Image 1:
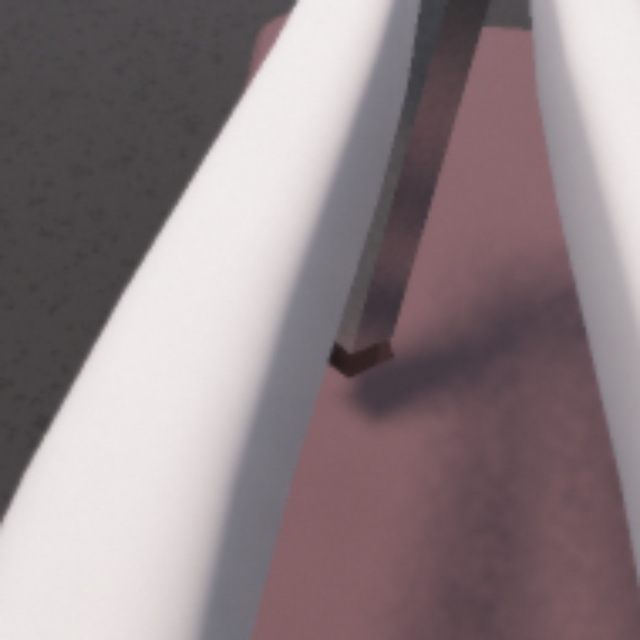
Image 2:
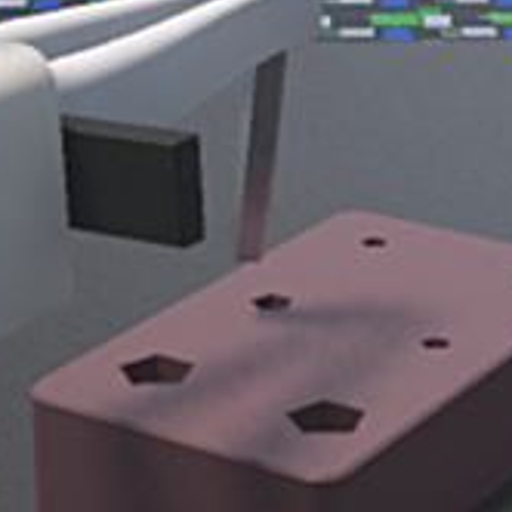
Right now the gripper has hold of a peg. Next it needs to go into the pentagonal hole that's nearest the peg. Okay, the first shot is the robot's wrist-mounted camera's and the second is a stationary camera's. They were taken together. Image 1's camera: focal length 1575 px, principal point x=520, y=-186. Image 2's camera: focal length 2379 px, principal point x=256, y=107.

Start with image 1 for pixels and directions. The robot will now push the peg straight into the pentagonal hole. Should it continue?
Not yet. Tilt the peg's upper end 8 deg left, pivoting on its tip. Shift the peg 9 mm away from the camera. Then guide it straight in.

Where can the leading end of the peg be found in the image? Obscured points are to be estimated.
x=354, y=320

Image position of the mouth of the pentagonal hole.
x=353, y=342

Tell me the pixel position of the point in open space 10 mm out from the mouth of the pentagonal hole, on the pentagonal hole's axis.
x=358, y=275

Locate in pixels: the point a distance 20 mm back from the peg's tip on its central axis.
x=395, y=170

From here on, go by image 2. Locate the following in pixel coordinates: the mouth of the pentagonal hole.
x=272, y=302

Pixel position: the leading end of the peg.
x=247, y=255

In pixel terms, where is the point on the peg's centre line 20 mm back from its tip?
x=256, y=165

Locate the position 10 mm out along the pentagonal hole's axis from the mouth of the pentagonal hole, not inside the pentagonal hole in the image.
x=271, y=257

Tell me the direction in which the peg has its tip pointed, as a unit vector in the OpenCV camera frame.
[-0.09, 0.92, 0.38]

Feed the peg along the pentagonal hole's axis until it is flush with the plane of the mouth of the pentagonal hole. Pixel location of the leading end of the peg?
x=248, y=317

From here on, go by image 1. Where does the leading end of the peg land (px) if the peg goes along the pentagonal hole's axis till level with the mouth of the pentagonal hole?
x=347, y=414

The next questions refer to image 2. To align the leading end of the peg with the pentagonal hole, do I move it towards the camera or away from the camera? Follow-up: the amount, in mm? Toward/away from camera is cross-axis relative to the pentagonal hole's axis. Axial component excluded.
8 mm away
